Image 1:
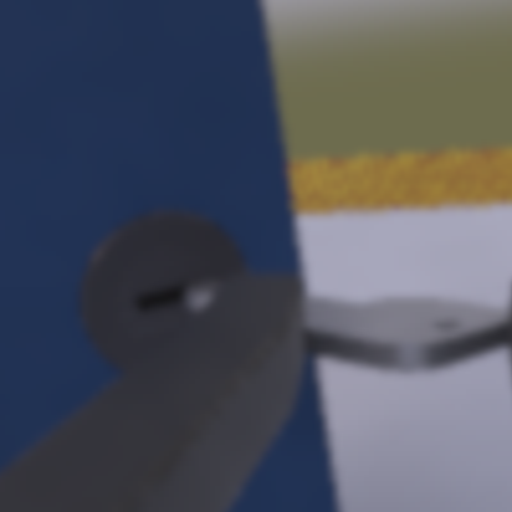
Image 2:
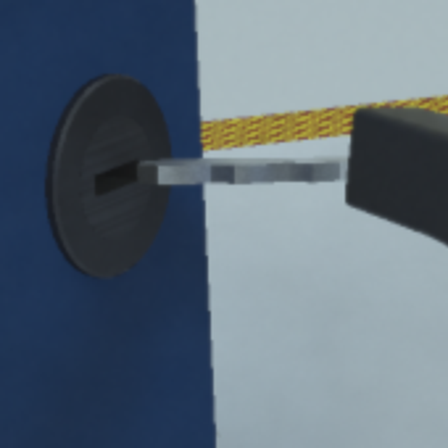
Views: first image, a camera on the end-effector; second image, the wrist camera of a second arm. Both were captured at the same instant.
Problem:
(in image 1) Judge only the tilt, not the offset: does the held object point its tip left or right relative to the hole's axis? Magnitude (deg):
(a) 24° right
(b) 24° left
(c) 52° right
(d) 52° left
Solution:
b

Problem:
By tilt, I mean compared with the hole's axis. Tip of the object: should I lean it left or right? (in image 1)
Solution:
Right.

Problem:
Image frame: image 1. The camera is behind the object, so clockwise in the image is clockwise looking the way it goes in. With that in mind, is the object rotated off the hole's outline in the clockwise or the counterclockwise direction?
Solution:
It's rotated off in the clockwise direction.

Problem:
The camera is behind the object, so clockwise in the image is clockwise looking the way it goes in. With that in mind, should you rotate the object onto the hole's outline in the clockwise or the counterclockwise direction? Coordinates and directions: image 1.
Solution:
Rotate it in the counterclockwise direction.

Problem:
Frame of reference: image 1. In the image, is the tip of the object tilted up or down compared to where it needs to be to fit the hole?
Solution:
down

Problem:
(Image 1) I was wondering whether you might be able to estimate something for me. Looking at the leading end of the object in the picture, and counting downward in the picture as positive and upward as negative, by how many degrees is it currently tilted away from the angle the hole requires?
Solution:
+3°

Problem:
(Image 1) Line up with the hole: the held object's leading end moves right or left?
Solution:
left

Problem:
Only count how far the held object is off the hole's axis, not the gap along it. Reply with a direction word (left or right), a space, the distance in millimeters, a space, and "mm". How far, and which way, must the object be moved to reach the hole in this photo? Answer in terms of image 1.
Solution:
left 4 mm
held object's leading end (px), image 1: (194, 292)
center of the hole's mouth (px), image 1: (168, 296)
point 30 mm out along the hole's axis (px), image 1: (226, 355)
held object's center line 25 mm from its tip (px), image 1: (316, 314)
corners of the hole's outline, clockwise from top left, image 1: (134, 295), (198, 280), (201, 297), (137, 313)
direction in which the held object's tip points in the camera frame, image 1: [-0.74, -0.02, 0.68]
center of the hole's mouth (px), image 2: (117, 177)
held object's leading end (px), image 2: (139, 172)
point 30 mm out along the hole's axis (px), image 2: (334, 203)
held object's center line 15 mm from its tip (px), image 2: (262, 170)
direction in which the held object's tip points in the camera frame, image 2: [-0.98, -0.02, 0.17]
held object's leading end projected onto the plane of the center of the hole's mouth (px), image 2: (134, 171)
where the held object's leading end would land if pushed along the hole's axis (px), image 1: (193, 291)

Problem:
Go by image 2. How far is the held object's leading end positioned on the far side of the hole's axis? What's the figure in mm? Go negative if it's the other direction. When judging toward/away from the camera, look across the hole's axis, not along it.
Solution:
3
